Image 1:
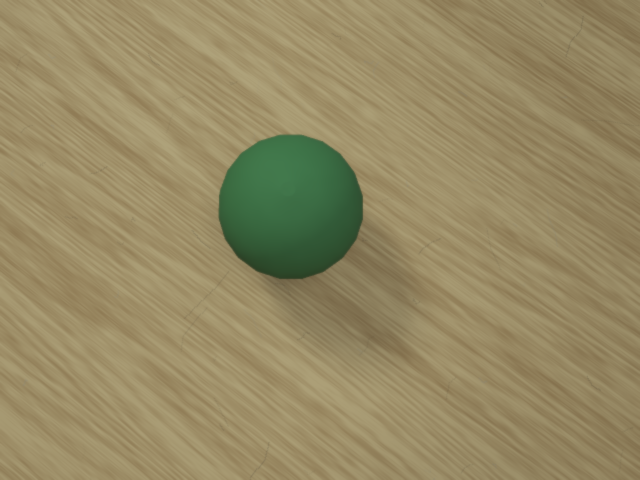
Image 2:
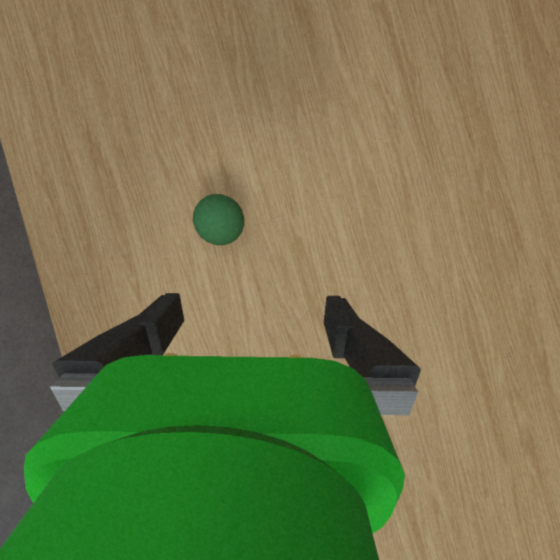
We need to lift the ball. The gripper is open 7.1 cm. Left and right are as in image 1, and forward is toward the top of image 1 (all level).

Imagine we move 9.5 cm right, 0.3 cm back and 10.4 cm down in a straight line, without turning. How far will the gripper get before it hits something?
All the way
